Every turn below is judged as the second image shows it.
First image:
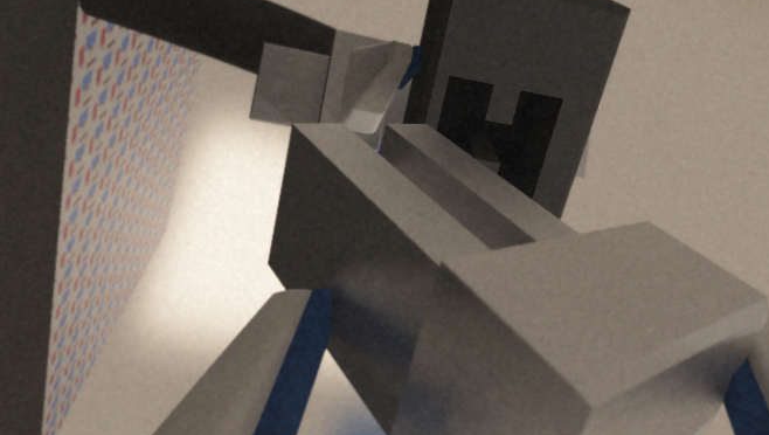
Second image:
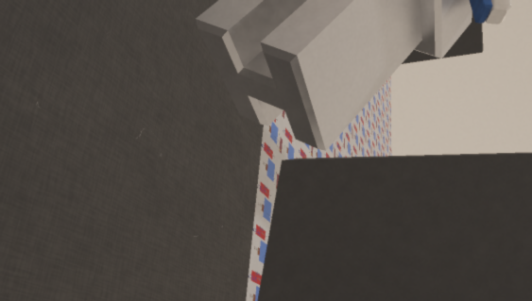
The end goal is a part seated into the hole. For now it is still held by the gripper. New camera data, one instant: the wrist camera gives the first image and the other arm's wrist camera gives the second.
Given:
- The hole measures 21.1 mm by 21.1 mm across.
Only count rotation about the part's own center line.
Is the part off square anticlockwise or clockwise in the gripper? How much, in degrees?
22° anticlockwise
